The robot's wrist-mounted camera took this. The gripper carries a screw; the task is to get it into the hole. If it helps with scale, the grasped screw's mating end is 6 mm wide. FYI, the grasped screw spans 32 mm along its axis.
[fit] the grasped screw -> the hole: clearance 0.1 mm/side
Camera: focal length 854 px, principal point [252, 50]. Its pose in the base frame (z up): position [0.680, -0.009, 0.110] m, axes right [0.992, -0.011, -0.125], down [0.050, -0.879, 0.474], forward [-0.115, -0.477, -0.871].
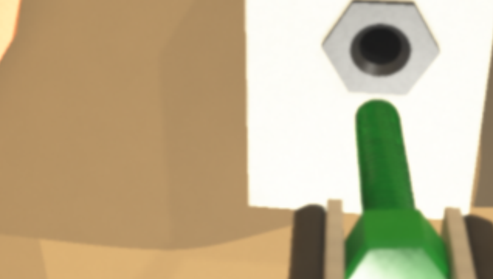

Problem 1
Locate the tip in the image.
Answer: [377, 117]
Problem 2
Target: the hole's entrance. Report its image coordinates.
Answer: [380, 50]
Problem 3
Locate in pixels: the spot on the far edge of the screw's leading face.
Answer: [377, 137]
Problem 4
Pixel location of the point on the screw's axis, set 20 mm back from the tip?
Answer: [388, 211]
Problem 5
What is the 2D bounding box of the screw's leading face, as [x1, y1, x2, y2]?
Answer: [354, 97, 399, 137]
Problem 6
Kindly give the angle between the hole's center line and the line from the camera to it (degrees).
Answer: 28 degrees
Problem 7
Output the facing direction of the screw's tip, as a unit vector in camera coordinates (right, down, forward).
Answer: [0.07, -0.42, 0.90]
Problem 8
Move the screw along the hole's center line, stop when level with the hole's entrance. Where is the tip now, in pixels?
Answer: [376, 46]
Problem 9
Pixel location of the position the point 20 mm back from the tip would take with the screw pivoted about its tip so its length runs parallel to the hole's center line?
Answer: [377, 219]
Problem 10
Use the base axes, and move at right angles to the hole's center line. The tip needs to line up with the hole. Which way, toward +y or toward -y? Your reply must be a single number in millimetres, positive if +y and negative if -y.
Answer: -1
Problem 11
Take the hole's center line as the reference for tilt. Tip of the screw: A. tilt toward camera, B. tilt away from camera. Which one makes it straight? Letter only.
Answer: A
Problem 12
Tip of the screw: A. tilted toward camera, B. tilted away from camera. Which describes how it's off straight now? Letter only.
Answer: B
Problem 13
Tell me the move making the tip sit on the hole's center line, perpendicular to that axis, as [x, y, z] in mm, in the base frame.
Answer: [0.6, -0.6, 0.0]
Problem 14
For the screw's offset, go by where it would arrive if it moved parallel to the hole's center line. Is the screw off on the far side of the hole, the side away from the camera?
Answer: No
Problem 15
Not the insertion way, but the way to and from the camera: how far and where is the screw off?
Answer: 1 mm too close to the camera
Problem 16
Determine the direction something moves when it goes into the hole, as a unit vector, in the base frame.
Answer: [0.00, 0.00, -1.00]
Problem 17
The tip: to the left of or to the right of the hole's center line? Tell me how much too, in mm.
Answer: left, 1 mm
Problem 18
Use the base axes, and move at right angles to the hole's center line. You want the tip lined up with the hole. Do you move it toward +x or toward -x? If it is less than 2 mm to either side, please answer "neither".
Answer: neither
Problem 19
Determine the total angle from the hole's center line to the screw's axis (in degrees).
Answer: 5 degrees
